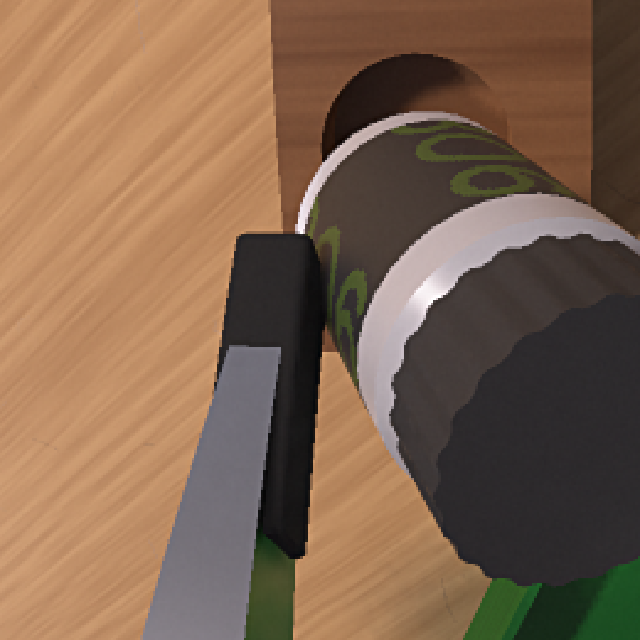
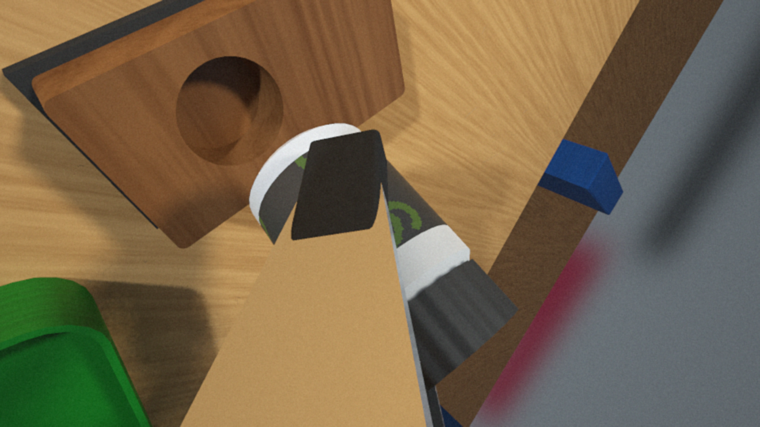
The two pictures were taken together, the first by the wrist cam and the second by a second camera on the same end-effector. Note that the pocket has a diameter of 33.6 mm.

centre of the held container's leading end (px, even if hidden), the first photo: (412, 225)
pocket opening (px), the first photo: (416, 149)
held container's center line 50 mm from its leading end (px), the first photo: (590, 436)
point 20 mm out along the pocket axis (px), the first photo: (411, 173)
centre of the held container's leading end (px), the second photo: (308, 172)
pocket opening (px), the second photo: (235, 114)
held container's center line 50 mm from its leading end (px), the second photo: (448, 348)
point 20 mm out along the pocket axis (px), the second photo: (267, 134)
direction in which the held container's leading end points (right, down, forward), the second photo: [-0.60, -0.72, 0.35]
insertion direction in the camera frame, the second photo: [-0.68, -0.44, 0.59]
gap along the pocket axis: 42.1 mm
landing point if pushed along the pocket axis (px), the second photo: (230, 121)
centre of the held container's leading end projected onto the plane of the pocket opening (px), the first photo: (424, 161)
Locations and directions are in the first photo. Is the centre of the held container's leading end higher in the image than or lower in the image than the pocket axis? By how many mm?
lower, 2.2 mm
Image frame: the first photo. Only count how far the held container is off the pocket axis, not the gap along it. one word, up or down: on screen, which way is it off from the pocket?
down
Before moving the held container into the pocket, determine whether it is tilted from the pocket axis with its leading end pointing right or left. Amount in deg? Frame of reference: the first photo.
left, 20°
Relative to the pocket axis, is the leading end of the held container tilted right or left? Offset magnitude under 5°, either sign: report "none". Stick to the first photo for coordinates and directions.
left
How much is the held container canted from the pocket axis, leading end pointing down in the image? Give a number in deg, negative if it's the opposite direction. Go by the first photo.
-7
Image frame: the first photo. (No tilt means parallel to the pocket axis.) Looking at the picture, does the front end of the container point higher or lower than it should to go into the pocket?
higher
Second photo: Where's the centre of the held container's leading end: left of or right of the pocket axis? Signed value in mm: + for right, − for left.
-1.8
